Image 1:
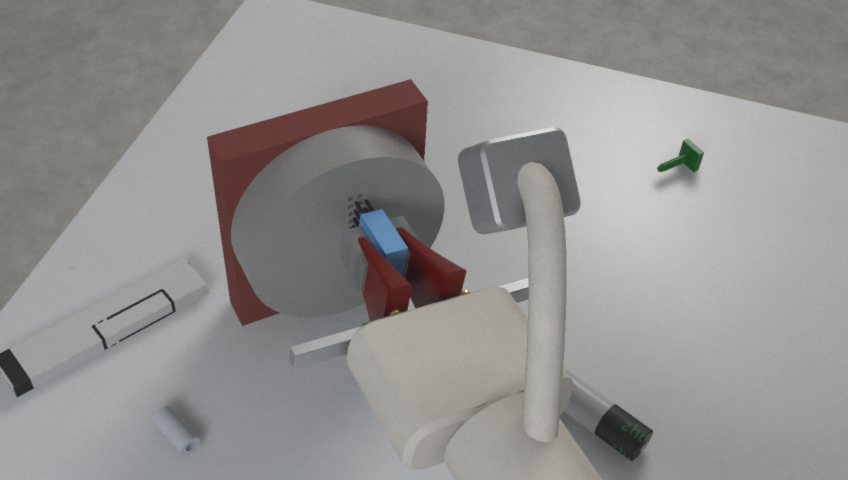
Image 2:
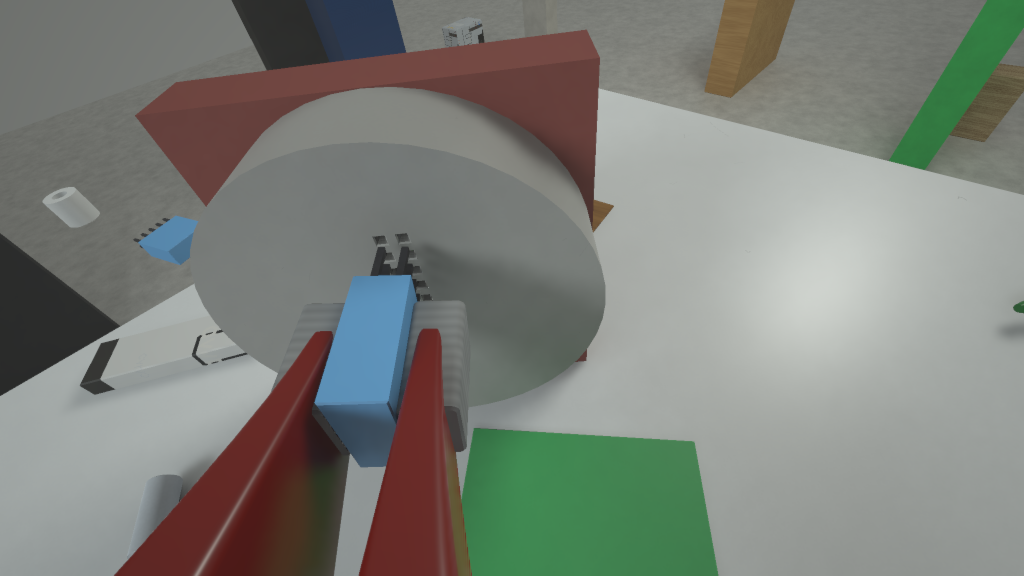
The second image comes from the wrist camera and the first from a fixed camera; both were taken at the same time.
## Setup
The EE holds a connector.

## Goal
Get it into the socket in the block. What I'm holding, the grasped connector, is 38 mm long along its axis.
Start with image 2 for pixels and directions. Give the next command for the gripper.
Turn the connector 6° counterclockwise, as seen from its rear end. Then guide it straight in.
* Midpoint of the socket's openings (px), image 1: (356, 212)
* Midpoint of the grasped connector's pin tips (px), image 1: (358, 217)
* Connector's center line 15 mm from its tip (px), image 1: (372, 238)
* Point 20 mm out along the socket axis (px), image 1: (374, 240)
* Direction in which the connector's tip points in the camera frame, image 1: [-0.45, -0.66, 0.59]
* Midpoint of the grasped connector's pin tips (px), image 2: (402, 281)
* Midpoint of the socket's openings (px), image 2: (405, 271)
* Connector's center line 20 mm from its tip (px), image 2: (388, 353)
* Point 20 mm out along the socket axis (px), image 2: (392, 339)
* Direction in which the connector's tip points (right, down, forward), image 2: [-0.03, -0.74, 0.68]
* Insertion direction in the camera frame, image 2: [-0.03, -0.74, 0.68]
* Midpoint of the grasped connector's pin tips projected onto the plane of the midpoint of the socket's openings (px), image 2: (404, 272)
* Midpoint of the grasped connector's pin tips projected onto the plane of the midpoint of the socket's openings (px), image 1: (356, 212)
